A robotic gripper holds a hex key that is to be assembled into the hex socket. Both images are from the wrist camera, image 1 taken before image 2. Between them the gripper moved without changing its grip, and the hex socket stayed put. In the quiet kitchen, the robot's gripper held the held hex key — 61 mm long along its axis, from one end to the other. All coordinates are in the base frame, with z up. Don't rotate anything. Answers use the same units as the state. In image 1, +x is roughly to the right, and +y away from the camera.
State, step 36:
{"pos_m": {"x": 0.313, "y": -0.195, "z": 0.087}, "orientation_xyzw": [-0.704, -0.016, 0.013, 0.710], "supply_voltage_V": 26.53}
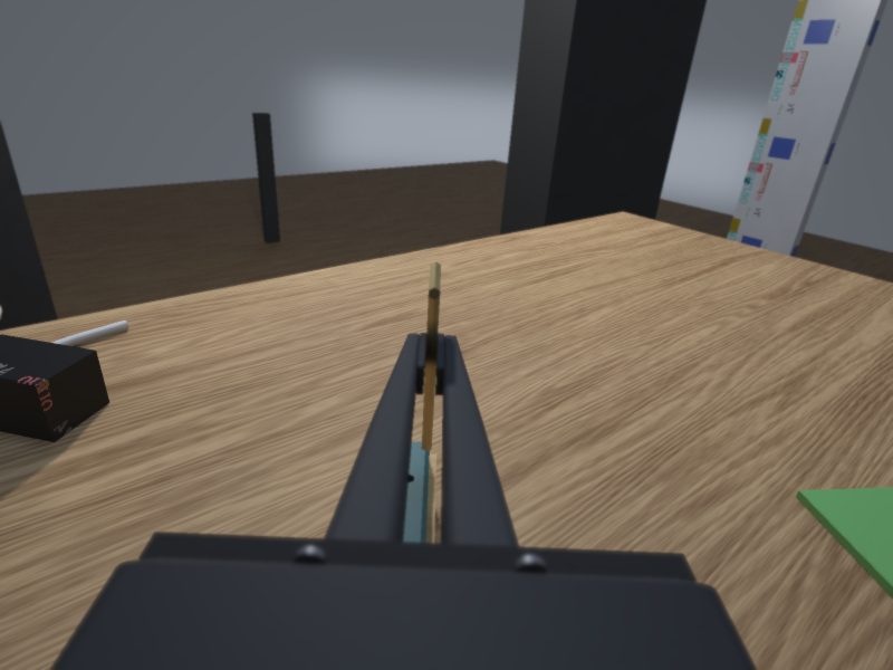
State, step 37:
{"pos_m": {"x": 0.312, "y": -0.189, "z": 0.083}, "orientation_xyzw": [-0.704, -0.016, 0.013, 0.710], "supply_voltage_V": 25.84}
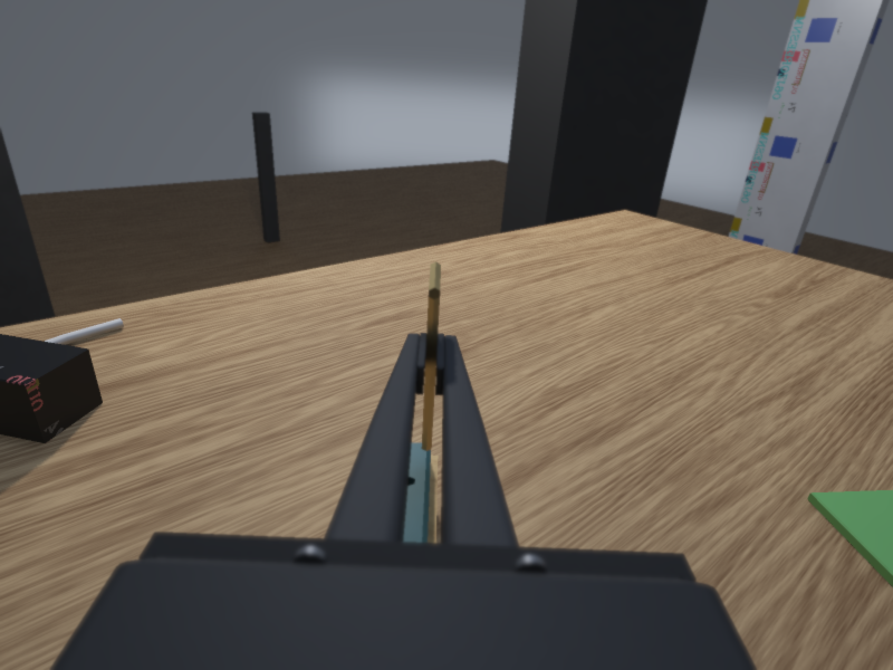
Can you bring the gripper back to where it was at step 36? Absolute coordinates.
{"x": 0.313, "y": -0.195, "z": 0.087}
